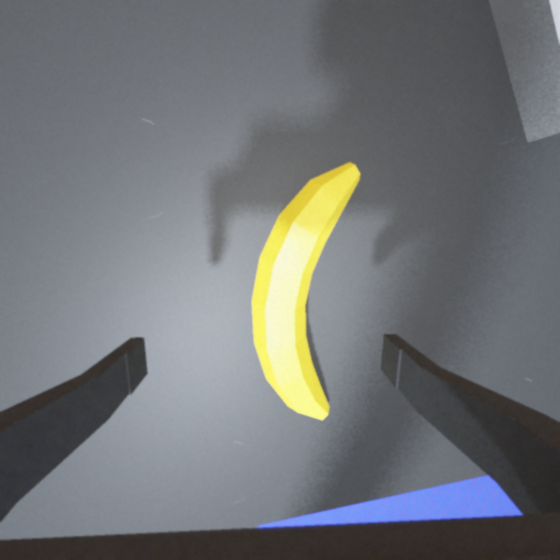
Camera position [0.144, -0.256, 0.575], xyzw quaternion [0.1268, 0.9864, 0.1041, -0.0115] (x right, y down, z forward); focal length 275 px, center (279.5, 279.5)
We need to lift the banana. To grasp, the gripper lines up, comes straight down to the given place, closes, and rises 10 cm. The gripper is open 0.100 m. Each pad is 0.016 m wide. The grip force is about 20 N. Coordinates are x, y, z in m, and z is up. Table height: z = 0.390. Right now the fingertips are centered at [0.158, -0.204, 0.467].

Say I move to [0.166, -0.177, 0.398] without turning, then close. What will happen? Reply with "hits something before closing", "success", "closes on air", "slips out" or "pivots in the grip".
success

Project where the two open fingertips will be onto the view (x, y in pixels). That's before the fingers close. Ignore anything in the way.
[191, 346] and [336, 344]

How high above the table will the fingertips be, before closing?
0.008 m

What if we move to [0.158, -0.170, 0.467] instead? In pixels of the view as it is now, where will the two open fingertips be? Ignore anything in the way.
[173, 423] and [394, 417]

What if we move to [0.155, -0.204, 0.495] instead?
[118, 394] and [425, 387]

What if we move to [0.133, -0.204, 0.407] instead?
[225, 300] and [380, 299]

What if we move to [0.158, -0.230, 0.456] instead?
[136, 290] and [362, 289]

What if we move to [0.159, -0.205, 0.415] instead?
[180, 313] and [345, 311]

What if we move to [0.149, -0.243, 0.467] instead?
[132, 258] and [386, 258]

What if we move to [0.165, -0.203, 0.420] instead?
[168, 322] and [338, 320]

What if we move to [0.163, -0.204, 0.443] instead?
[157, 335] and [353, 332]
